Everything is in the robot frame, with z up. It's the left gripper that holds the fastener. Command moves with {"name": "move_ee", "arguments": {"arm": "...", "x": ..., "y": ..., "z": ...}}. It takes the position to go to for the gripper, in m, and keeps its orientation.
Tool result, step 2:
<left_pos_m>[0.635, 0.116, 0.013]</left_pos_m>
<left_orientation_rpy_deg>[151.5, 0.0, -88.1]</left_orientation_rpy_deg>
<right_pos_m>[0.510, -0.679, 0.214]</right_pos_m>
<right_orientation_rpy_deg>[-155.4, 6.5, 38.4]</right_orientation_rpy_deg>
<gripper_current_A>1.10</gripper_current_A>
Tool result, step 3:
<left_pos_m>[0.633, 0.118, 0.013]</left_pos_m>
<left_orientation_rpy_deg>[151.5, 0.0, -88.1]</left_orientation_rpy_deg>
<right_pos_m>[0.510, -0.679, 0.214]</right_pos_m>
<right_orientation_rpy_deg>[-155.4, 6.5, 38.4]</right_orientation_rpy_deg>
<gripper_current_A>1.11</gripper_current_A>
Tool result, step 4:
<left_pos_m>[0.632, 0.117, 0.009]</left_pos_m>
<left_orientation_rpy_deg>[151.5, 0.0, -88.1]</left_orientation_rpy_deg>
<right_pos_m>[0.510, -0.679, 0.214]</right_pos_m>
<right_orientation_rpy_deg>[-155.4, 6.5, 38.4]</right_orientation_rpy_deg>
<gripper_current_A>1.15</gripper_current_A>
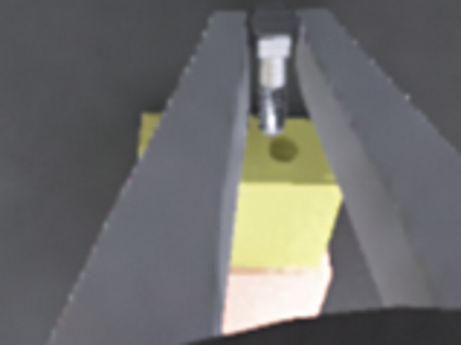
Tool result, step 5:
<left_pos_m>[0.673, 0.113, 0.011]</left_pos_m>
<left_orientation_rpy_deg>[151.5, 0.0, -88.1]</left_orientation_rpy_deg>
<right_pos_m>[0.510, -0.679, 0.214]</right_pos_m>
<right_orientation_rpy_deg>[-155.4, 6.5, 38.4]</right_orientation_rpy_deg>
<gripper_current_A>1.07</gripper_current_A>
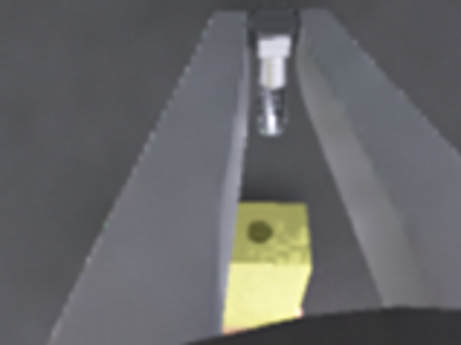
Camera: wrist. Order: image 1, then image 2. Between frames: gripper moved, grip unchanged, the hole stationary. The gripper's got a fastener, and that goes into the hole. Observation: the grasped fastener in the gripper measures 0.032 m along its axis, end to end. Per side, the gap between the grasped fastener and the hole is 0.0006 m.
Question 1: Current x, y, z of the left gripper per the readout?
[0.673, 0.113, 0.011]
